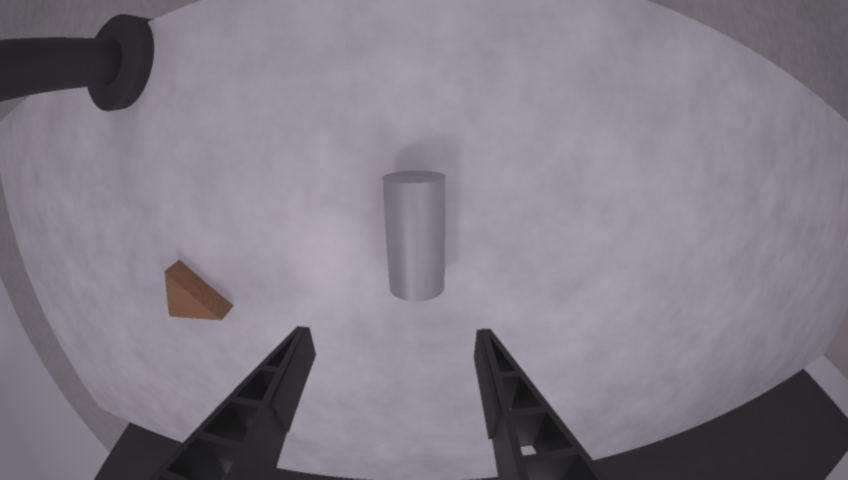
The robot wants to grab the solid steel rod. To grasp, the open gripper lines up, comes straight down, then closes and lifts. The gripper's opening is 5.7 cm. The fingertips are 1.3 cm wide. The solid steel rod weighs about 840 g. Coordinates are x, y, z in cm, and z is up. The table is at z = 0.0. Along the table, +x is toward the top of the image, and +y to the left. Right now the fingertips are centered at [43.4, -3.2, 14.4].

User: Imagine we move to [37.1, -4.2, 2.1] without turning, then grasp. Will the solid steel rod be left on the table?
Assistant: Yes
